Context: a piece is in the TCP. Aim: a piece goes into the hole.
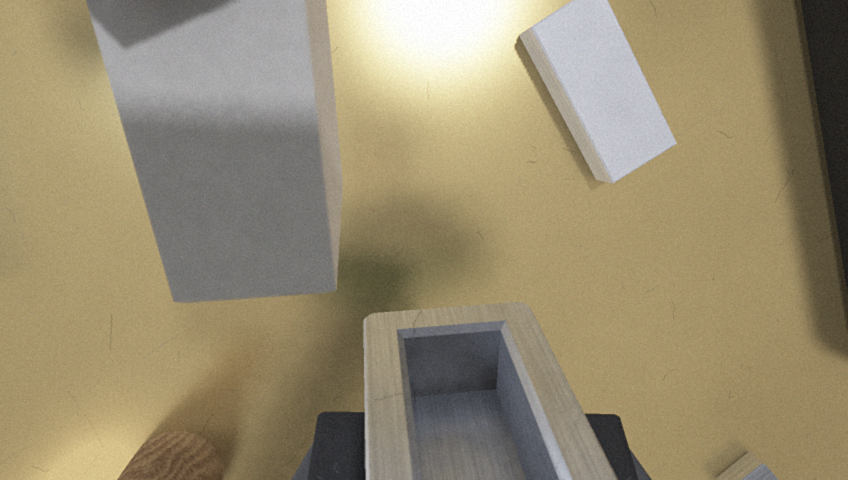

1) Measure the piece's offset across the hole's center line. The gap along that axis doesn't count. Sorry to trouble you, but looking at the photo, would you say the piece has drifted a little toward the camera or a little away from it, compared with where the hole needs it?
away

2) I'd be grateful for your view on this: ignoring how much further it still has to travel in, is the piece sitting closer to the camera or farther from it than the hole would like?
farther

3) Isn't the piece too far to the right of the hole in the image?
No

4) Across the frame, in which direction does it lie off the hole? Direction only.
left
